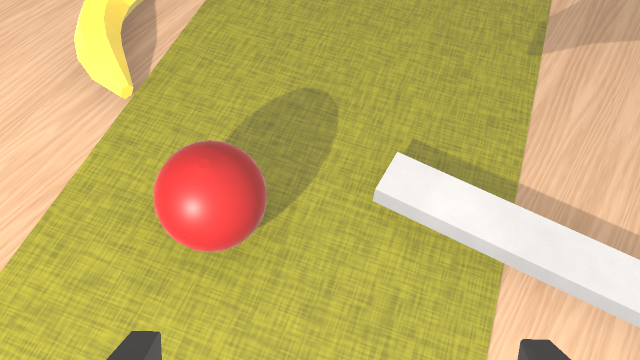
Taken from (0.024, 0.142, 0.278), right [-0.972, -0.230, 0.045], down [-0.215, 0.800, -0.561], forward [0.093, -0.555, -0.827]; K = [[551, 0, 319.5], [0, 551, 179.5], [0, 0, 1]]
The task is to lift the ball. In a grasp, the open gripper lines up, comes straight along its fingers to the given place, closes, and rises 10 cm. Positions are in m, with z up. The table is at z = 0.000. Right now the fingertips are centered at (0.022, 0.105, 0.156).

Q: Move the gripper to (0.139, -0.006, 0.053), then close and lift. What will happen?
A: A finger hits the ball on the way in.

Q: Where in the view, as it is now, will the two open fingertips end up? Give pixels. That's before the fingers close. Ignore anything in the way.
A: (67, 144) and (224, 149)

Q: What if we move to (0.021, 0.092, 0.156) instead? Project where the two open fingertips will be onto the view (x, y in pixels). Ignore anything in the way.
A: (190, 300) and (526, 308)
